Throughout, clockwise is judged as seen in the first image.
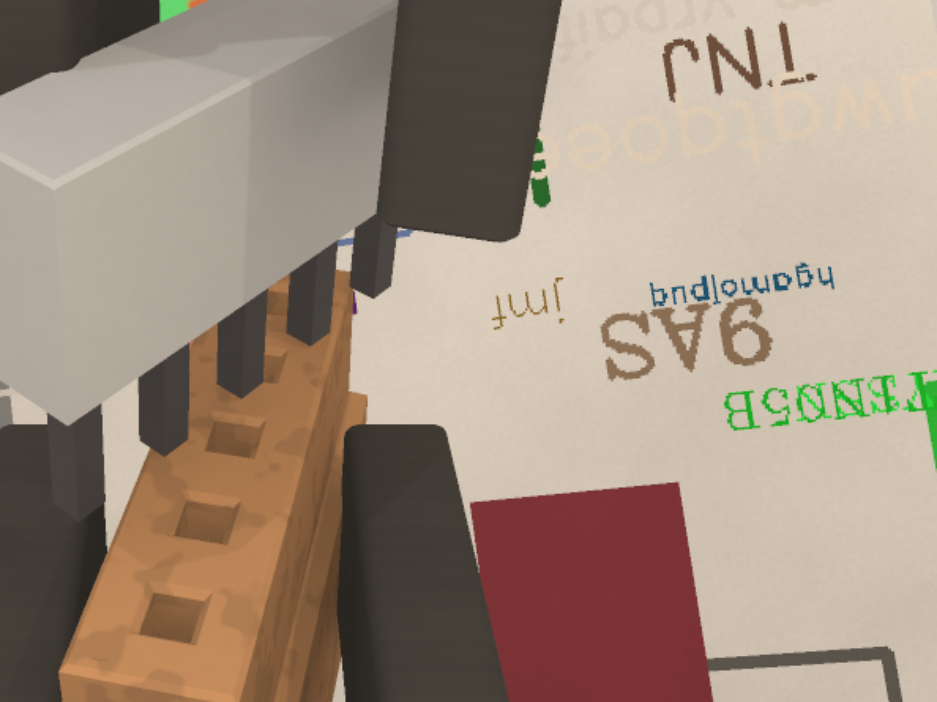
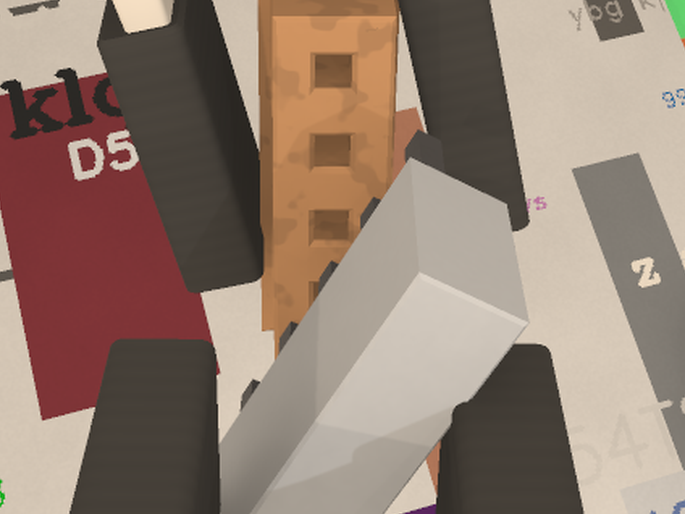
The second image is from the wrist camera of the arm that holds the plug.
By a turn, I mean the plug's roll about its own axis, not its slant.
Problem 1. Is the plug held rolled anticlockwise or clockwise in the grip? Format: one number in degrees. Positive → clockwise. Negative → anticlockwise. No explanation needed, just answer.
28
